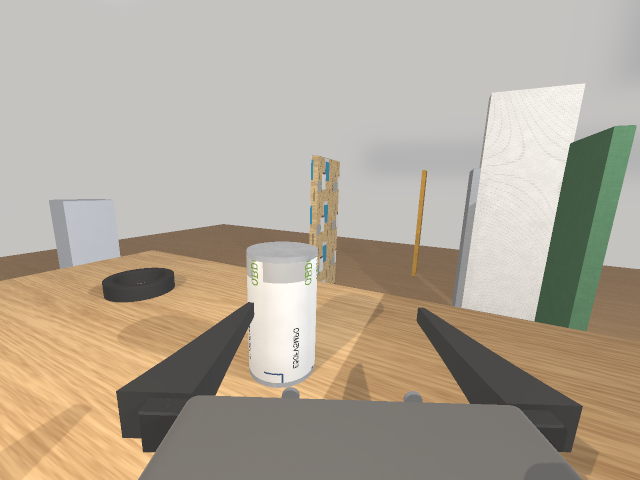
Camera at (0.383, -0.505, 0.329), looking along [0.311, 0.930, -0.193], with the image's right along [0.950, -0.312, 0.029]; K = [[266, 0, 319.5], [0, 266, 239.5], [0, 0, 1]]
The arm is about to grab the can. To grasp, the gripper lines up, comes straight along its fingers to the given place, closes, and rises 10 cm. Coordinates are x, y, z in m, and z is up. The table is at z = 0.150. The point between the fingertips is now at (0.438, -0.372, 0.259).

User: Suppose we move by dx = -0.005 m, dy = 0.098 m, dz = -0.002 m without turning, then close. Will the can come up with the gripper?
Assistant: Yes
